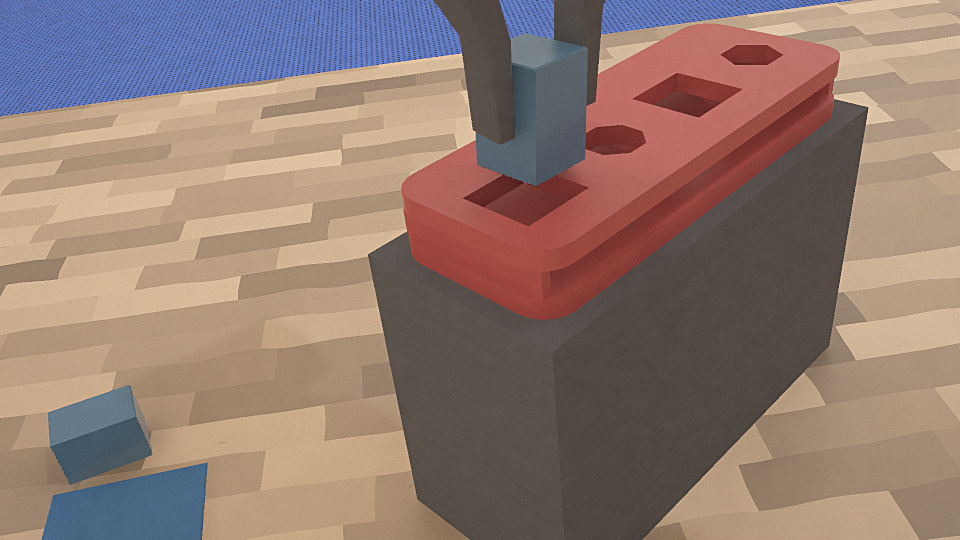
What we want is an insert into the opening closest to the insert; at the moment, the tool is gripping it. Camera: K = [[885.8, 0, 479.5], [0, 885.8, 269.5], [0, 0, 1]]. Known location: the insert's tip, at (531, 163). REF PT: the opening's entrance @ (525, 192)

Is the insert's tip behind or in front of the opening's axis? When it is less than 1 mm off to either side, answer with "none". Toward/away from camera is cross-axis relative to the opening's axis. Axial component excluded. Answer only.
Behind

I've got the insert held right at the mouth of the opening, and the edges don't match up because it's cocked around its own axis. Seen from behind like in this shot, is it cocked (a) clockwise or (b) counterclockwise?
b

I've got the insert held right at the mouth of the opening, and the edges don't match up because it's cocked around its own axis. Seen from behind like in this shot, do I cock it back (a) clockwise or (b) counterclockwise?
a

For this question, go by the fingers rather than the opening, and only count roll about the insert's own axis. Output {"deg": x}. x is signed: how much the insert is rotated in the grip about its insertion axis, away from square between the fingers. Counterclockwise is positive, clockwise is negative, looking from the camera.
{"deg": 9}

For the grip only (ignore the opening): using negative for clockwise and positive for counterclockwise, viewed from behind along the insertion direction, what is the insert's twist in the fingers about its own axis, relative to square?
9°

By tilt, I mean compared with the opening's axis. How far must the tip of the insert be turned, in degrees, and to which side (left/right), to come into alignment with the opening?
3 degrees, right

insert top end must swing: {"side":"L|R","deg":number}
{"side":"L","deg":3}

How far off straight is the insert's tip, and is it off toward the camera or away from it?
3°, toward the camera

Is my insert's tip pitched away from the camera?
No.
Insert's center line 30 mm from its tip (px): (529, 50)
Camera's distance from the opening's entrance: 22.6 cm
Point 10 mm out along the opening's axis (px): (522, 157)
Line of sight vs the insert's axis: 65°
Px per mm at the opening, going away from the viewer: 2.0
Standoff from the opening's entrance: 0.0033 m
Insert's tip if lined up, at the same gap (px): (524, 181)
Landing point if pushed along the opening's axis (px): (531, 174)
